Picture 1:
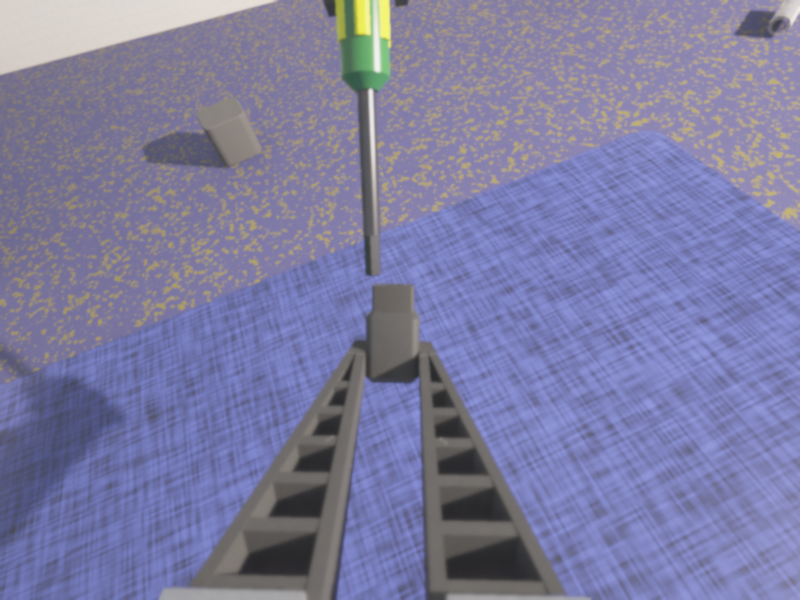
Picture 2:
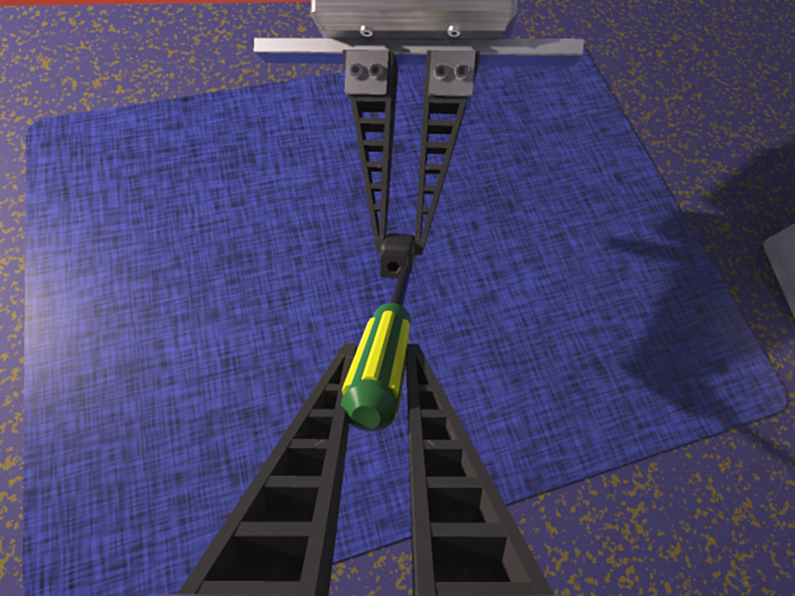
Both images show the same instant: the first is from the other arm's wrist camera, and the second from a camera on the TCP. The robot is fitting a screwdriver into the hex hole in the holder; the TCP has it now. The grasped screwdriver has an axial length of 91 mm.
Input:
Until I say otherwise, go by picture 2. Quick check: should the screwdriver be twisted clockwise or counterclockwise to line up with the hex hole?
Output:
clockwise
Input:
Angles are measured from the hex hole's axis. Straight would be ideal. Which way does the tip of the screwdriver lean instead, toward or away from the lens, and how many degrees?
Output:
Away from the lens, 6°
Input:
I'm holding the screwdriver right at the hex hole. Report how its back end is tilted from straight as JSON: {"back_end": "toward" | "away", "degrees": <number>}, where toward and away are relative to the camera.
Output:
{"back_end": "toward", "degrees": 6}
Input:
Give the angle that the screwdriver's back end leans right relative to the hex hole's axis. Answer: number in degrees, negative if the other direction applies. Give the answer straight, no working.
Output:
1
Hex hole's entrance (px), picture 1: (393, 284)
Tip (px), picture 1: (373, 275)
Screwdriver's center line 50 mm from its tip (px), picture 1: (365, 59)
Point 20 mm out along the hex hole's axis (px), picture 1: (394, 203)
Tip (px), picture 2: (405, 271)
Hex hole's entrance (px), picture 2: (393, 267)
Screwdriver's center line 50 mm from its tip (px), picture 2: (390, 326)
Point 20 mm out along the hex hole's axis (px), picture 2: (384, 289)
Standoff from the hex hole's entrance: 2 mm
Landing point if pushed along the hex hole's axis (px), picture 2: (406, 269)
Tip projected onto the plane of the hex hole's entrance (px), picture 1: (373, 284)
